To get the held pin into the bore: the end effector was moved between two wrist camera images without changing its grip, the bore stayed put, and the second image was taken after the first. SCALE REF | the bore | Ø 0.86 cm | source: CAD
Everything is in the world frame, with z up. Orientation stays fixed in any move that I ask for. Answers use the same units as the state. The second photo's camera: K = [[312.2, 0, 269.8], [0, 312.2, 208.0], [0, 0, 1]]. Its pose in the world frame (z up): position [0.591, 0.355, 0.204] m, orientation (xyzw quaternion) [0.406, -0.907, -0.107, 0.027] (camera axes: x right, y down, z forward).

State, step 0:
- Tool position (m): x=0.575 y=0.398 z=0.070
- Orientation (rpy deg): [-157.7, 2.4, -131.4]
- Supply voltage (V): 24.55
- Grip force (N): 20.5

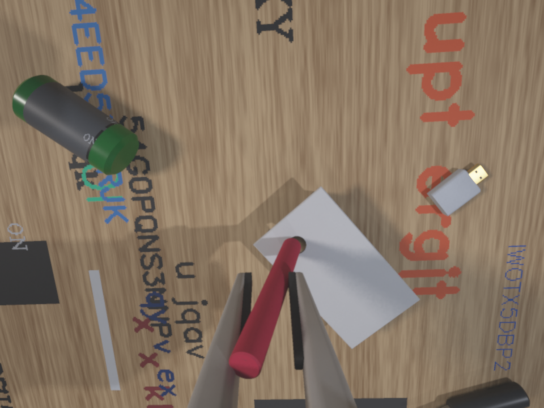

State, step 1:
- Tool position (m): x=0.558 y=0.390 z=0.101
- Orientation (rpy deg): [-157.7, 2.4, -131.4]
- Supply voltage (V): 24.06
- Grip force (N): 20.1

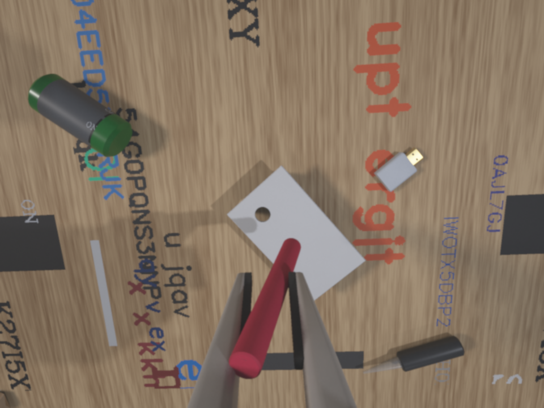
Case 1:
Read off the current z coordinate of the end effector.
0.101

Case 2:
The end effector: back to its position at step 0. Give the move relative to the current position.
x=0.017 y=0.008 z=-0.031

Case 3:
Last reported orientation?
[-157.7, 2.4, -131.4]

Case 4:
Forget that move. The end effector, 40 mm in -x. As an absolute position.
x=0.518 y=0.390 z=0.101
